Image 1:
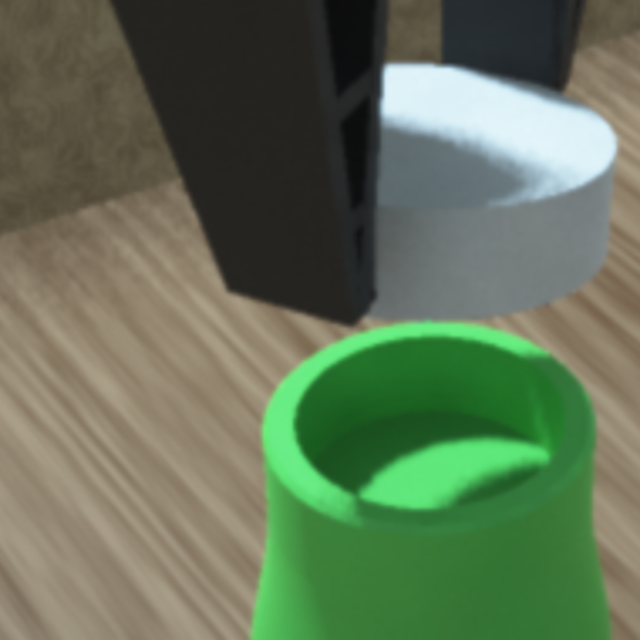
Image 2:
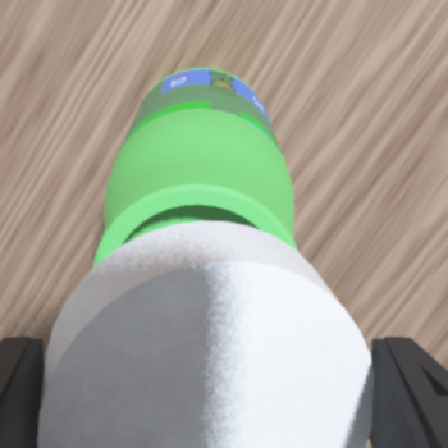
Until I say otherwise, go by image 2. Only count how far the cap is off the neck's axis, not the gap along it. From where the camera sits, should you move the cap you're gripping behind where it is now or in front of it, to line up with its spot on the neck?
Behind
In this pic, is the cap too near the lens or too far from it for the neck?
Too near
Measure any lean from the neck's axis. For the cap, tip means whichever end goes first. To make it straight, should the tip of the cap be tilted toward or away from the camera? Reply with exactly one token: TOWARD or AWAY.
TOWARD
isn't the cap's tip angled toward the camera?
no
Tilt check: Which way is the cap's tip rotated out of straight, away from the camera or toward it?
The tip is rotated 2.2° away from the camera.
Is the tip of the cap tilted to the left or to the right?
The tip is tilted to the left.
